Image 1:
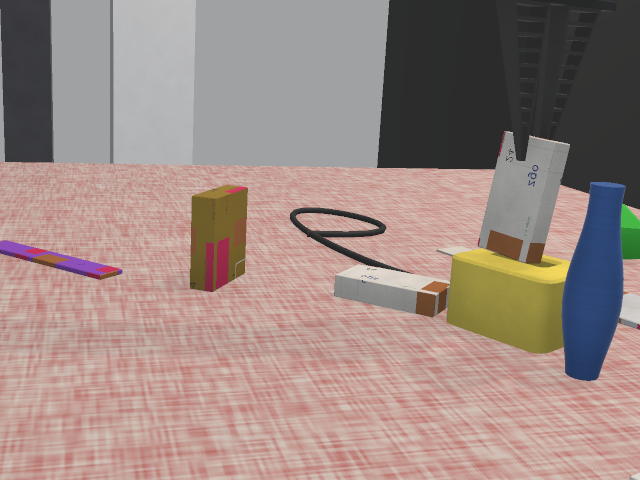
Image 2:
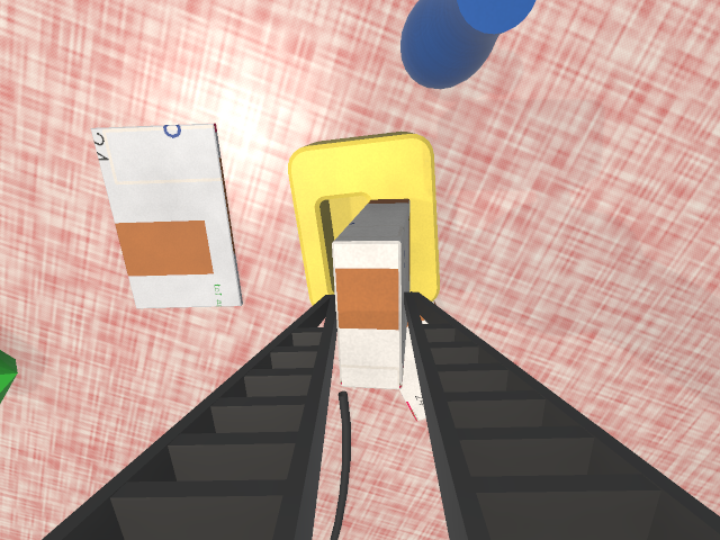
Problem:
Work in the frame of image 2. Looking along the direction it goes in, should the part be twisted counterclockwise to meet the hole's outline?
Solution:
Yes.

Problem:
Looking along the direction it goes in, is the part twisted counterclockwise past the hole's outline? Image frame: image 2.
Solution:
No.

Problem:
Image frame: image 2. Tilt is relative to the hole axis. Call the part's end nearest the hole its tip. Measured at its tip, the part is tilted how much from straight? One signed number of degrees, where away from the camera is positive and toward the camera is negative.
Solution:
+3°

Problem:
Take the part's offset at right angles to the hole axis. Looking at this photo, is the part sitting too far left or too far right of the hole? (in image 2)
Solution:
It's sitting too far right.

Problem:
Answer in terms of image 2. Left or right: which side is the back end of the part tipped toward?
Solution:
Left

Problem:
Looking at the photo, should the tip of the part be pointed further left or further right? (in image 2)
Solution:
It should be pointed further left.

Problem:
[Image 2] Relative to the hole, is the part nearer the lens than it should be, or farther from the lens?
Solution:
Nearer

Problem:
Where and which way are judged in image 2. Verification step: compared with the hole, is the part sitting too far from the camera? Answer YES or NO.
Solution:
NO
